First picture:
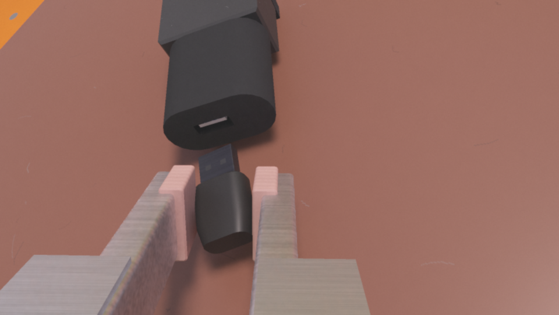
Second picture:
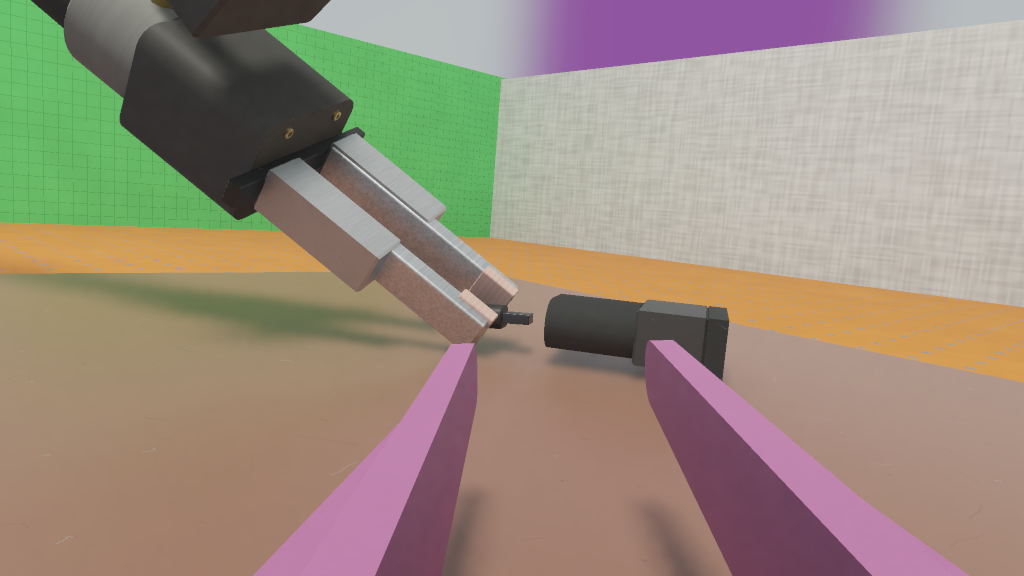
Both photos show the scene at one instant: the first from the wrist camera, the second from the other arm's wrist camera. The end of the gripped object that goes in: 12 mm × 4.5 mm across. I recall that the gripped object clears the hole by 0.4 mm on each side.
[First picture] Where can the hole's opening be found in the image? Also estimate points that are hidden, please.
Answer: (213, 125)

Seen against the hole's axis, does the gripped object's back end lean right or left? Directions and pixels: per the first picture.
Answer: Right

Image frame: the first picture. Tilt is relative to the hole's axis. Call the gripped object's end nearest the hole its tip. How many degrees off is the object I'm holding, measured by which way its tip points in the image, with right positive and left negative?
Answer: -6°

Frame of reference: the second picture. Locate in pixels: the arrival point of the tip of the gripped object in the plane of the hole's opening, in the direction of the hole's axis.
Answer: (554, 322)

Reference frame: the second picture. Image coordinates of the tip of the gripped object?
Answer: (531, 319)

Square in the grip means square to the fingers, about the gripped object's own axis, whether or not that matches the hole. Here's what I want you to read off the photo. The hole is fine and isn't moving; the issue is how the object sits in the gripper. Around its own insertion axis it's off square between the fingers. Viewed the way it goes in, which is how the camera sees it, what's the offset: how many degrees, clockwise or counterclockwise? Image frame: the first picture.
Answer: 25 degrees counterclockwise

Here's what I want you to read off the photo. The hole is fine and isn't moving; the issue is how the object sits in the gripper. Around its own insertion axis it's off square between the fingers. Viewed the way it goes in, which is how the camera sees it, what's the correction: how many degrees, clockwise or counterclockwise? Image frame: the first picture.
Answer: 25 degrees clockwise

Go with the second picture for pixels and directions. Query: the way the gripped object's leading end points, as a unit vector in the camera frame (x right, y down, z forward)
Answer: [0.98, 0.07, -0.17]

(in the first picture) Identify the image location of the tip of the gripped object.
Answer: (217, 153)

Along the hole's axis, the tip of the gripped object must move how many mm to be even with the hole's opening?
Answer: 10.9 mm

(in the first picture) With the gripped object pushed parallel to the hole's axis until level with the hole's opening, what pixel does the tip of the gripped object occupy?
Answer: (217, 127)

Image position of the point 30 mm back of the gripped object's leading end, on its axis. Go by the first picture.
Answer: (227, 237)

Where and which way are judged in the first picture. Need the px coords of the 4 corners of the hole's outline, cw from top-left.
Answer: (192, 126), (228, 115), (234, 125), (200, 135)

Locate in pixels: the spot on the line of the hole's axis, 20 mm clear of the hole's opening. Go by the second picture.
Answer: (512, 313)

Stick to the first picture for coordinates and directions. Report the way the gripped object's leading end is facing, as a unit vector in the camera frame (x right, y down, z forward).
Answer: [-0.18, -0.80, 0.57]

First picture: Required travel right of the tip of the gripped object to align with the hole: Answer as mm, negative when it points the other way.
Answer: -1.3

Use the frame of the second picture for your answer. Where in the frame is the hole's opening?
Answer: (555, 319)

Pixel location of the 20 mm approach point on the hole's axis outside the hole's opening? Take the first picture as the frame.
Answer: (213, 175)

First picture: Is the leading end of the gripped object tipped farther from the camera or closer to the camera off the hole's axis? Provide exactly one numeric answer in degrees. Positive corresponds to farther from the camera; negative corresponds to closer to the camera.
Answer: 1

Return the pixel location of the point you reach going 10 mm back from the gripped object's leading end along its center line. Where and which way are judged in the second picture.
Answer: (509, 317)
